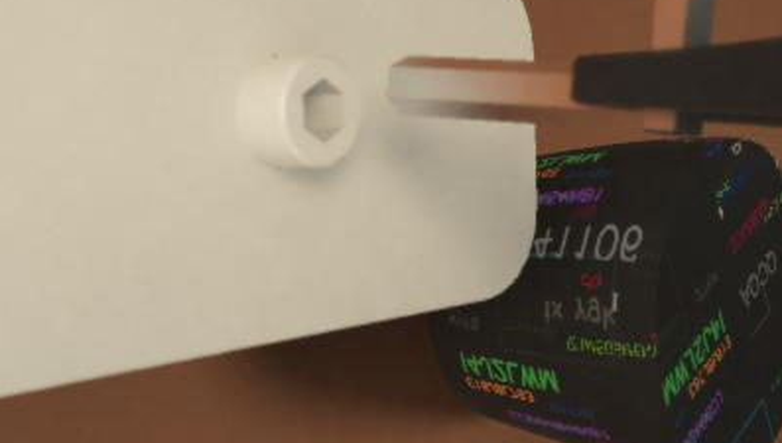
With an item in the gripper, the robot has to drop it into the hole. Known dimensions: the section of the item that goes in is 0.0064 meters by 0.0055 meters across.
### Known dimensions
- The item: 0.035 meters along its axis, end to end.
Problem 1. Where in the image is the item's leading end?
[401, 85]
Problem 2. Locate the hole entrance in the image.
[324, 110]
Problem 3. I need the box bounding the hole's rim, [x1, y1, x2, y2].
[302, 79, 344, 142]
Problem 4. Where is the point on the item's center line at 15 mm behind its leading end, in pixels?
[520, 91]
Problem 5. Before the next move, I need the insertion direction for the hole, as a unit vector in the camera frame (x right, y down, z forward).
[-0.84, 0.03, 0.55]
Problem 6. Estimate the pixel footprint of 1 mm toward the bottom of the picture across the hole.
9.4
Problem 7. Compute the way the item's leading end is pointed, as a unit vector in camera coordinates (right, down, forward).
[-0.87, -0.05, 0.48]
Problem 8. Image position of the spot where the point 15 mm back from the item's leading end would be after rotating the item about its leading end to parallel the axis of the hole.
[514, 80]
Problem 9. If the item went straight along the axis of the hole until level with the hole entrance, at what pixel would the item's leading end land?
[352, 87]
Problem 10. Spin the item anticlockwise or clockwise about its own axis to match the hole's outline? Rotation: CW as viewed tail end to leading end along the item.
anticlockwise
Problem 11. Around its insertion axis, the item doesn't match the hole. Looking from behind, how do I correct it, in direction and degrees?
Counter-clockwise by 7.9°
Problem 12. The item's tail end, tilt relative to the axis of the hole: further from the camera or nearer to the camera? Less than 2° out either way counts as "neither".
further
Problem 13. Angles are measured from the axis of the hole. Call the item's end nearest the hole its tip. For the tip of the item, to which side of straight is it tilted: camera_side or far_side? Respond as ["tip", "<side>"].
["tip", "camera_side"]
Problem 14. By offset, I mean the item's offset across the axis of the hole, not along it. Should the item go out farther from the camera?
No
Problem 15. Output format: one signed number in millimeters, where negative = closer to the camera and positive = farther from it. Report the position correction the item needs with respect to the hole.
-4
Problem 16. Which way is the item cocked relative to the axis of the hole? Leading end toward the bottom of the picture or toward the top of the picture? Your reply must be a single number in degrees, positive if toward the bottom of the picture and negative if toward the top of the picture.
-4.2
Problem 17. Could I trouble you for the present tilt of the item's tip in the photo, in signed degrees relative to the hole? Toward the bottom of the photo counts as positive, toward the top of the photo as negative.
-4.2°
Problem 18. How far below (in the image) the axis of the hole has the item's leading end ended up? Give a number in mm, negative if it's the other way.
-2
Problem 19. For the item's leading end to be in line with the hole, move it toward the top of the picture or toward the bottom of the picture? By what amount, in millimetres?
2 mm down
